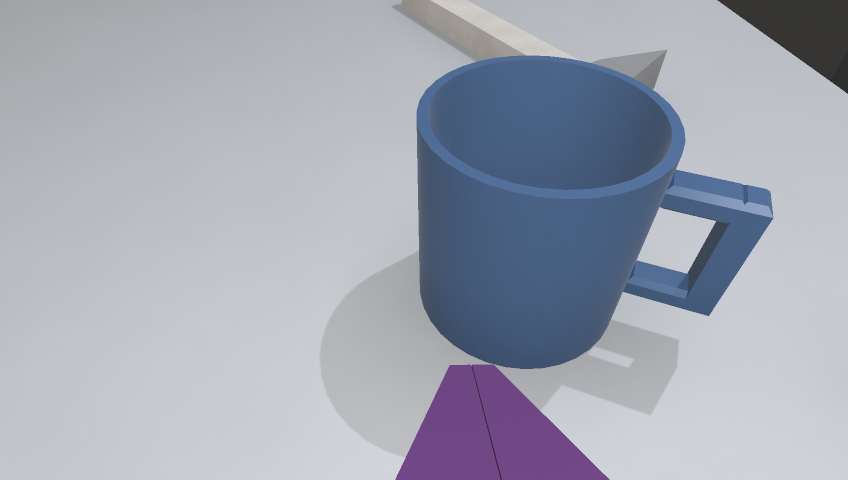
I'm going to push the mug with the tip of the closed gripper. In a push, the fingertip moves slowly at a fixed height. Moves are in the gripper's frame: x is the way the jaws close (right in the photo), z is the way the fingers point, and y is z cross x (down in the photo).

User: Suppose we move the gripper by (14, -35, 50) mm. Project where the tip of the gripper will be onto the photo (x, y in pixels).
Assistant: (501, 207)

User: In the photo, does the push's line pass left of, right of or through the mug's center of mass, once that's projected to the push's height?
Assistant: Left of it

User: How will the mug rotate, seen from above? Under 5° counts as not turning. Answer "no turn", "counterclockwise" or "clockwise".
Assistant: clockwise

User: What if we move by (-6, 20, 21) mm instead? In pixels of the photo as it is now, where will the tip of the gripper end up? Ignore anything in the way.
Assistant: (440, 430)

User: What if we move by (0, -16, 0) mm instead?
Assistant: (470, 323)

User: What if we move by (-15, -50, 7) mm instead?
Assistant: (395, 163)
